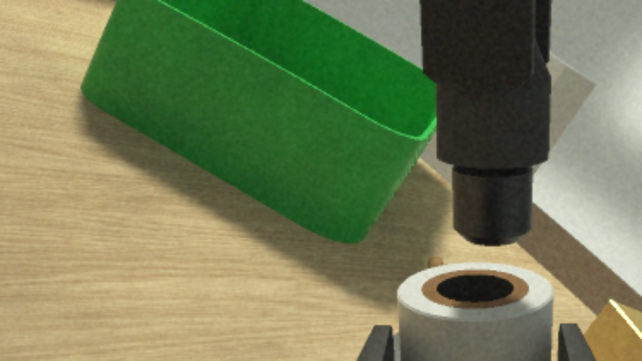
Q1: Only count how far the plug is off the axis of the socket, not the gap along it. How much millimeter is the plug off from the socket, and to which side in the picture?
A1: 2.9 mm to the right
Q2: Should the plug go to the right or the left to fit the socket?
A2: It should go to the left.
